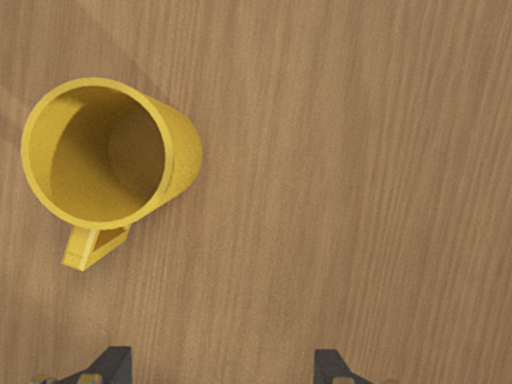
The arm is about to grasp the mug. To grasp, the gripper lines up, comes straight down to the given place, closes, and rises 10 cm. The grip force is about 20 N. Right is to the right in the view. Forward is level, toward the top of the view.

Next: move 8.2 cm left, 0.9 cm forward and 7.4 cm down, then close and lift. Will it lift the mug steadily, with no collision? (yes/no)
no

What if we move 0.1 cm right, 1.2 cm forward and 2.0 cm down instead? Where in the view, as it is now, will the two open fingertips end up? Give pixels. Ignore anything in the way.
[148, 311] and [308, 313]

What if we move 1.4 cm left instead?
[94, 365] and [276, 368]

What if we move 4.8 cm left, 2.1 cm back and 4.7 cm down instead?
[71, 349] and [205, 351]

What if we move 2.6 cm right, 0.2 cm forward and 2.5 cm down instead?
[209, 328] and [363, 330]

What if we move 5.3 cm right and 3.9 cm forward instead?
[271, 265] and [458, 268]
